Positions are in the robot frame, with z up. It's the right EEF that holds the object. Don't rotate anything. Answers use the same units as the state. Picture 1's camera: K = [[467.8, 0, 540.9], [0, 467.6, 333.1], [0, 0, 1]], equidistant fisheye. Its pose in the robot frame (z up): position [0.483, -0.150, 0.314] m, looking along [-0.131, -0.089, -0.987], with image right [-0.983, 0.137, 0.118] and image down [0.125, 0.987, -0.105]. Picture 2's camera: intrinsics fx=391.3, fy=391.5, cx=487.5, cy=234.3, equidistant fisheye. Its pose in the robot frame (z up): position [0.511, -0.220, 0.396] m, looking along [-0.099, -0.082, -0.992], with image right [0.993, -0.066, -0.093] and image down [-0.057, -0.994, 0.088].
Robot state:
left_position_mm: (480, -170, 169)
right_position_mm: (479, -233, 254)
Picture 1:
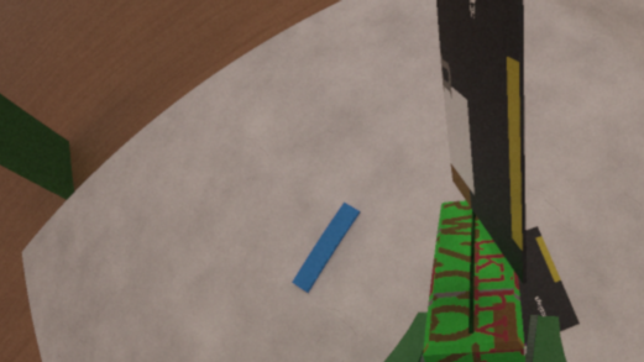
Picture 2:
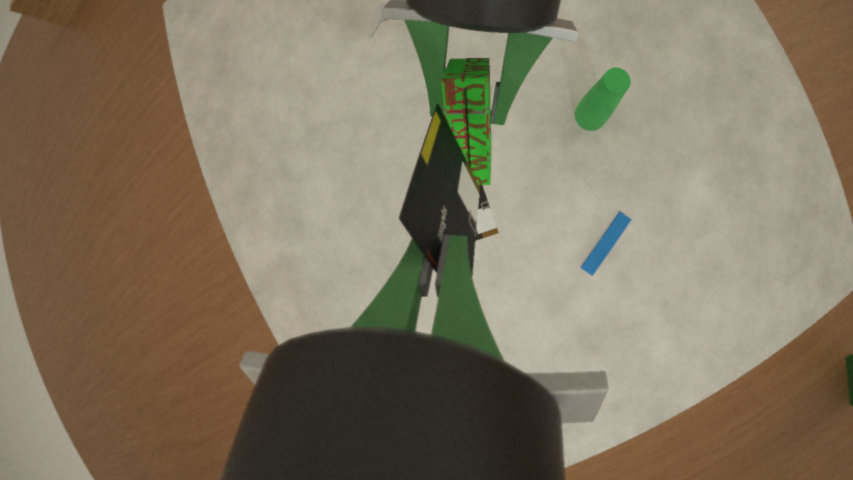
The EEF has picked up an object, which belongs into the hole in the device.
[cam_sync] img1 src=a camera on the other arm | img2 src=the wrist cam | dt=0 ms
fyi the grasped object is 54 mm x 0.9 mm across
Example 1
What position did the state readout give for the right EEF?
(479, -233, 254)
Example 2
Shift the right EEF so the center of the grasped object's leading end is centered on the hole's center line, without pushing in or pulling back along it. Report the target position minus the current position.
(4, 1, 1)
